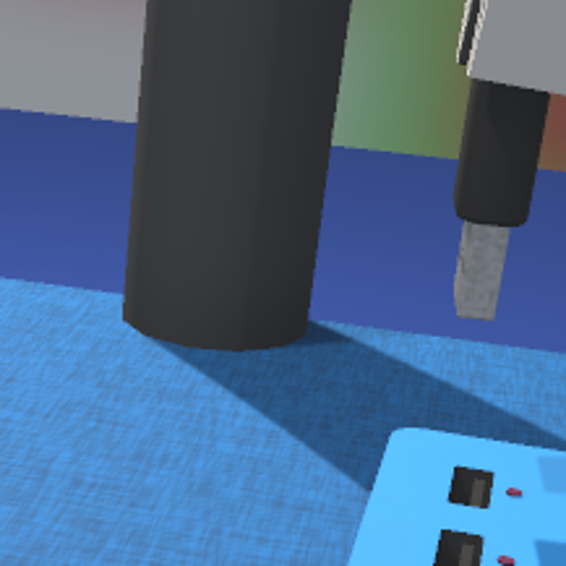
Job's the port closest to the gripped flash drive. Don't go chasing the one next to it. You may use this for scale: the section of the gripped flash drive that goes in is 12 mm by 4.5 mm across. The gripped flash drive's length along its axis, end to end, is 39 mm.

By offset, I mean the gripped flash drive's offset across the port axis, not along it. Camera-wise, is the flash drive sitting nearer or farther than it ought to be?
farther
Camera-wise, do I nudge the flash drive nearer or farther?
nearer
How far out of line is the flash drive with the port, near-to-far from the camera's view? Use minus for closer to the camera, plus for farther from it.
+3.3 mm
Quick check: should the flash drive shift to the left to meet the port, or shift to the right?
It should shift to the right.
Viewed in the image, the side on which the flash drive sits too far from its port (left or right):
Left
